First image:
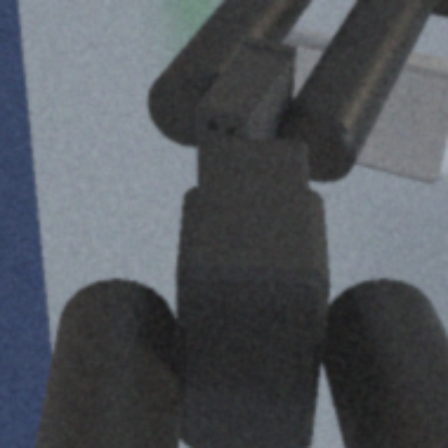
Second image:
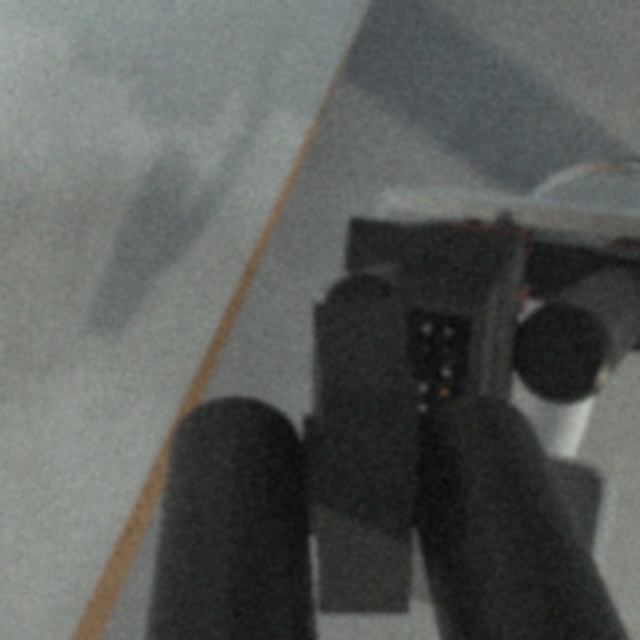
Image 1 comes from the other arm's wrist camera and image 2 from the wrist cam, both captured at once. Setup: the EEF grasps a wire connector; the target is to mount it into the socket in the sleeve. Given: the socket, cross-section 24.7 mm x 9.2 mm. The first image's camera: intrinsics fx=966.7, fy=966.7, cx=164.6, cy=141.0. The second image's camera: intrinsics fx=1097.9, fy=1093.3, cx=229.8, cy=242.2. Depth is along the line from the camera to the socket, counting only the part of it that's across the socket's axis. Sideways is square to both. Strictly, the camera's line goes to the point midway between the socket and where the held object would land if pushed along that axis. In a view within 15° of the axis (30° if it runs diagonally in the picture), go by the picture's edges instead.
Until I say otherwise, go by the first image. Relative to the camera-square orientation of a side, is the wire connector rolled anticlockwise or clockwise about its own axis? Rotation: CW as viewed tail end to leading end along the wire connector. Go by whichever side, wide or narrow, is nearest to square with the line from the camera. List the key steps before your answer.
Across its leading end, its midline runs from (196, 167) to (246, 181)
Square to the camera, that would run from (198, 159) to (243, 189)
So it's rolled about 25° clockwise
=> clockwise
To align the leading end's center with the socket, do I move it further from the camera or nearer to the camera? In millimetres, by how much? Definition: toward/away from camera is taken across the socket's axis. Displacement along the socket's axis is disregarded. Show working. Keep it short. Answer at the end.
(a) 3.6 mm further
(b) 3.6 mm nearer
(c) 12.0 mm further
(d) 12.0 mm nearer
Leading end at (221, 174), socket at (250, 226)
Gap along the axis ≈ 24.8 mm
Pushed straight in, it lands at (215, 289)
Its miss has a component of 64.5 px further from the camera
Scale that way ≈ 5.36 px/mm
Offset = 64.5 / 5.36 = 12.0 mm
=> d
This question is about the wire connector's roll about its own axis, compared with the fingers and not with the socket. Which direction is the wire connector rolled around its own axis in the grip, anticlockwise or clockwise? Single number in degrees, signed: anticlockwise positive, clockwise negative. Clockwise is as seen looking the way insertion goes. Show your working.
Across its leading end, its midline runs from (196, 167) to (246, 181)
Square in the fingers, that would run from (196, 167) to (246, 181)
So it's rolled about 0°
=> 0
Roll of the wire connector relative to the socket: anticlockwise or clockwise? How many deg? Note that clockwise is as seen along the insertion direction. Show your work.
Across its leading end, its midline runs from (196, 167) to (246, 181)
Matched to the socket, that would run from (196, 167) to (246, 181)
So it's rolled about 0°
=> 0°
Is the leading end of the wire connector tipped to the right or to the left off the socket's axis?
left
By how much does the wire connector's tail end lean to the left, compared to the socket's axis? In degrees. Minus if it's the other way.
-21
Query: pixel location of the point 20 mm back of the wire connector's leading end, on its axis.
(266, 106)
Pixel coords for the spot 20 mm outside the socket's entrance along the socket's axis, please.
(251, 132)
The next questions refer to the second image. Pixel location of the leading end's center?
(349, 397)
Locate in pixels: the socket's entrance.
(431, 395)
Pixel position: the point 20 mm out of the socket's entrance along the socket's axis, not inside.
(394, 473)
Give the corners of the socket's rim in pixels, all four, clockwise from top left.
(401, 307), (472, 317), (460, 480), (394, 466)
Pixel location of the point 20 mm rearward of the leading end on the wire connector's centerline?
(366, 502)
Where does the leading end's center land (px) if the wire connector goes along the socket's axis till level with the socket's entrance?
(403, 309)
